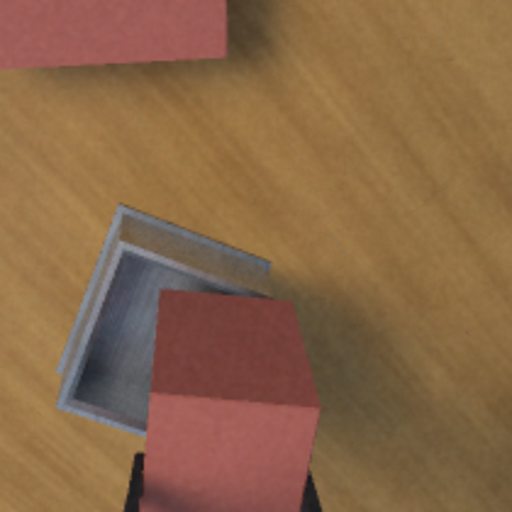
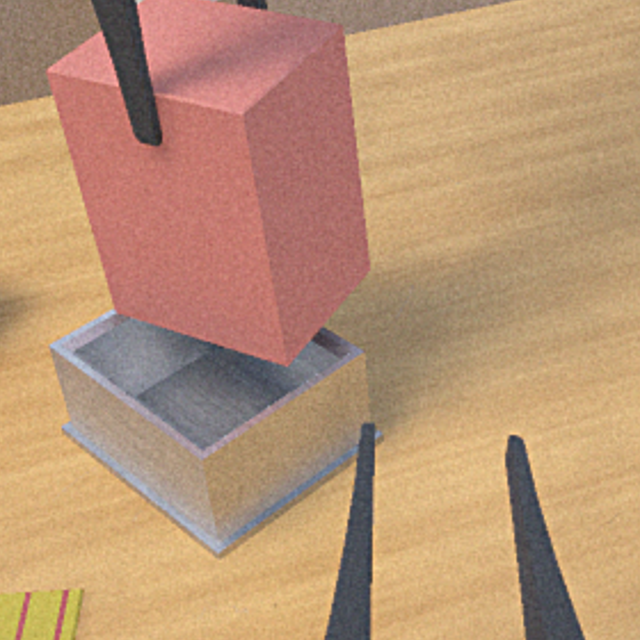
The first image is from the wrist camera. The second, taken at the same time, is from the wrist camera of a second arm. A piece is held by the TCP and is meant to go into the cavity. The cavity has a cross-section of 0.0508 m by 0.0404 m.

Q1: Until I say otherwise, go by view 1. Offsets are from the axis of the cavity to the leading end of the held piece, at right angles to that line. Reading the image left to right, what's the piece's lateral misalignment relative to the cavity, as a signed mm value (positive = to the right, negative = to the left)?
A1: +16 mm
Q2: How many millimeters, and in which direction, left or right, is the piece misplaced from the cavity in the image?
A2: 16 mm, right
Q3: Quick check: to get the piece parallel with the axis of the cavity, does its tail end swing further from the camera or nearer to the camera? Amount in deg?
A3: further, 1°
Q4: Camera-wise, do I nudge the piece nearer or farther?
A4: nearer
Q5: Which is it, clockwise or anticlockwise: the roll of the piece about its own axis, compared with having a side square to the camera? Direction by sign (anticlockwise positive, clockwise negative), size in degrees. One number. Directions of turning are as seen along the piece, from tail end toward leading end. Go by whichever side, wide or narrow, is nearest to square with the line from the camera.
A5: -10
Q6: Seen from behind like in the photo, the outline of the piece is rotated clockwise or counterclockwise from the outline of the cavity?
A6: counterclockwise
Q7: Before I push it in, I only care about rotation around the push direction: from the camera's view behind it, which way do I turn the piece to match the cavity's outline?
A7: Clockwise
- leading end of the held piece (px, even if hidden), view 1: (216, 369)
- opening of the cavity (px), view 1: (161, 354)
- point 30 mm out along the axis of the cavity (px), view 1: (161, 402)
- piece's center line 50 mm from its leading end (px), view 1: (221, 456)
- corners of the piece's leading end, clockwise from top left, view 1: (161, 289), (289, 302), (265, 442), (148, 431)
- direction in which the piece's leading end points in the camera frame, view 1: [0.01, -0.48, 0.88]
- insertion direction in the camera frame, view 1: [-0.03, -0.49, 0.87]
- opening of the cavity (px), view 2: (204, 348)
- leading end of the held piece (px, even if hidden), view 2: (244, 292)
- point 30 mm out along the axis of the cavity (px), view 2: (184, 243)
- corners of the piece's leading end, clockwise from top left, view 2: (119, 313), (207, 228), (368, 272), (287, 366)
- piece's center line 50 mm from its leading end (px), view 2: (208, 112)
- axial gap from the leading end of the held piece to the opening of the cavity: 5 mm
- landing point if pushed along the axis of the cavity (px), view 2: (247, 309)
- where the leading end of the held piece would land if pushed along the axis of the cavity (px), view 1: (215, 361)
